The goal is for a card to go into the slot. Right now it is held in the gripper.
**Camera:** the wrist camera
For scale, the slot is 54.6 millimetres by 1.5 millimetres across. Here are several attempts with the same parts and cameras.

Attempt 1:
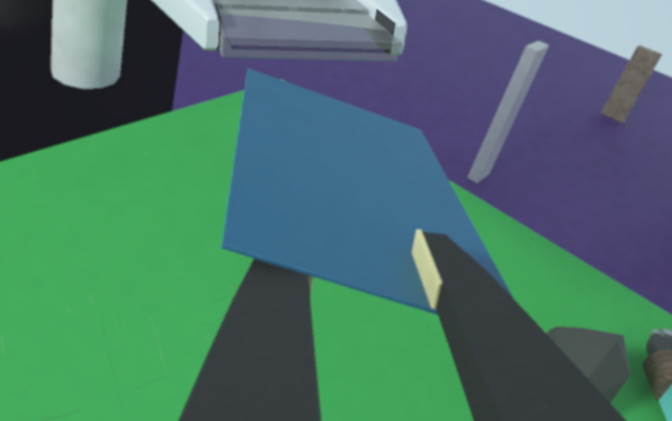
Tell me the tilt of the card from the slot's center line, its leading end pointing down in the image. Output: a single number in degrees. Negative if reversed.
2
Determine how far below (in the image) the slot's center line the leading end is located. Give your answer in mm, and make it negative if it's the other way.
5.7
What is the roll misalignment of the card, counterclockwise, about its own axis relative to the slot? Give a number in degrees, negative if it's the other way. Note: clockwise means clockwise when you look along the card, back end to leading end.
-16
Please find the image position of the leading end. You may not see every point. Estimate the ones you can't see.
[335, 100]
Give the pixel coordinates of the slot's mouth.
[313, 49]
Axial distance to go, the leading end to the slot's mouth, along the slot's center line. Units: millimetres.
30.2 mm

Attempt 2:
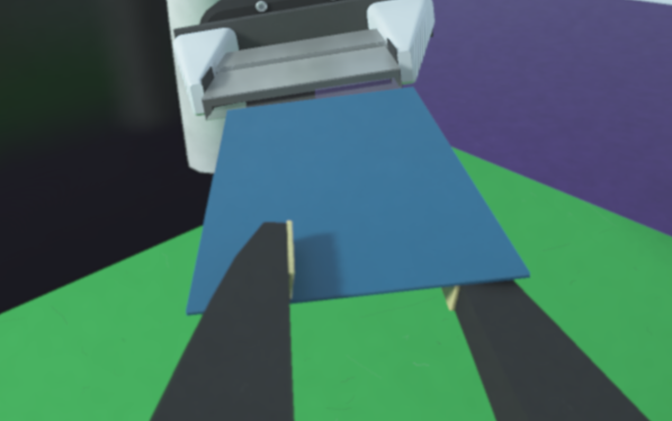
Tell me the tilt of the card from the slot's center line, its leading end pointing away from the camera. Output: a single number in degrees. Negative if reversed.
-5
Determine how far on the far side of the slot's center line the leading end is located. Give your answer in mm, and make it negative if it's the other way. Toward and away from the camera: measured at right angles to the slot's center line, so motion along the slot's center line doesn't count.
-0.3
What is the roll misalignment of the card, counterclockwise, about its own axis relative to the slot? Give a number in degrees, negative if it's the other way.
-2
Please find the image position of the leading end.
[319, 99]
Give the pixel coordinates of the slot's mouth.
[301, 95]
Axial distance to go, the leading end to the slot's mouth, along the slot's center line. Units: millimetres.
6.5 mm
